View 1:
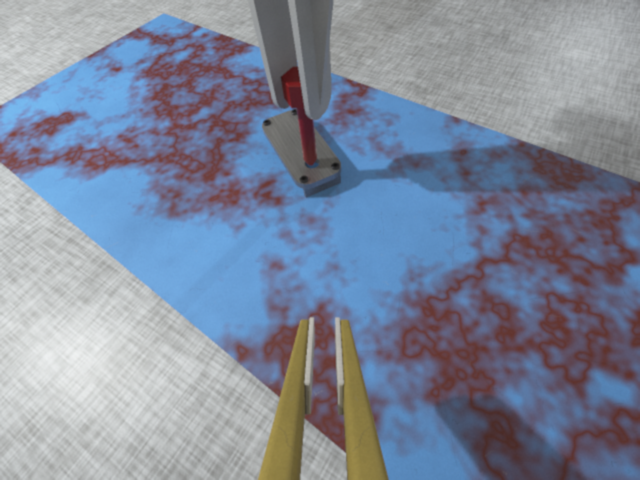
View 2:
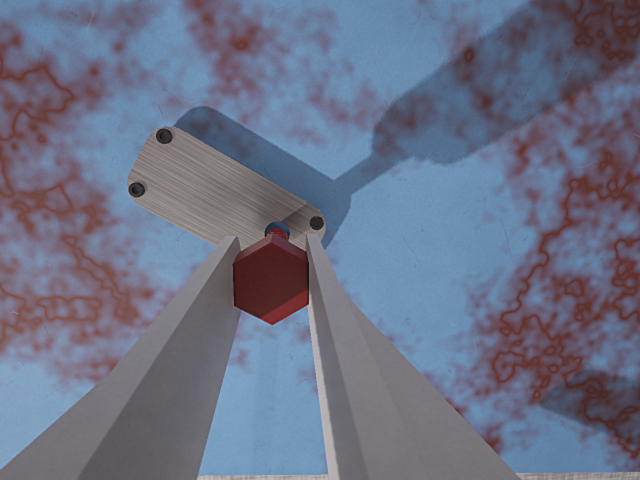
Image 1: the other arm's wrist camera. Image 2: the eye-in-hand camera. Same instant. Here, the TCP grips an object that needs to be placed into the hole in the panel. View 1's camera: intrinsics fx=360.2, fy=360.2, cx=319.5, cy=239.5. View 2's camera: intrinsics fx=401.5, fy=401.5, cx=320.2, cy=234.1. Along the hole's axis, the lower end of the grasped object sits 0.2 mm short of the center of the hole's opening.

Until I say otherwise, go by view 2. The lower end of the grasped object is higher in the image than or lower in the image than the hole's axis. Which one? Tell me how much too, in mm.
Lower, 1.4 mm
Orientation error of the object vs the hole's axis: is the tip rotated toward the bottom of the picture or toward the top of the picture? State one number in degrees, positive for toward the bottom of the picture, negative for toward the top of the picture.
1
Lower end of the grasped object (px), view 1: (311, 163)
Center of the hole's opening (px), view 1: (312, 162)
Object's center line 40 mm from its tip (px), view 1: (305, 115)
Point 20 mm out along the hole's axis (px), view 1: (309, 140)
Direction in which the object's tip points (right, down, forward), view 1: [0.07, 0.57, 0.82]
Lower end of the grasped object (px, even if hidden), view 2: (277, 237)
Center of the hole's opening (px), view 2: (277, 233)
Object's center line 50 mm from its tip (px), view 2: (273, 268)
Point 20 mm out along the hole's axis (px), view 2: (275, 244)
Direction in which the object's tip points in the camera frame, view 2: [-0.08, -0.18, 0.98]
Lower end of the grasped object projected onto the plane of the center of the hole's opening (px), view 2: (277, 237)
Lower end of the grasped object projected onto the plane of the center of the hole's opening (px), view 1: (311, 164)
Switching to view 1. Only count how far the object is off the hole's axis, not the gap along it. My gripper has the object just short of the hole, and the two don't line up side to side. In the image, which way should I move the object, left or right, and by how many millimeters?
Right, 0.8 mm
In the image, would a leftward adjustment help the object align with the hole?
No
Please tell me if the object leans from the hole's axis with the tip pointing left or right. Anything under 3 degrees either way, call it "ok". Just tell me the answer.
ok
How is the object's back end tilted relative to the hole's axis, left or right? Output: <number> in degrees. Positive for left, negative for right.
-1
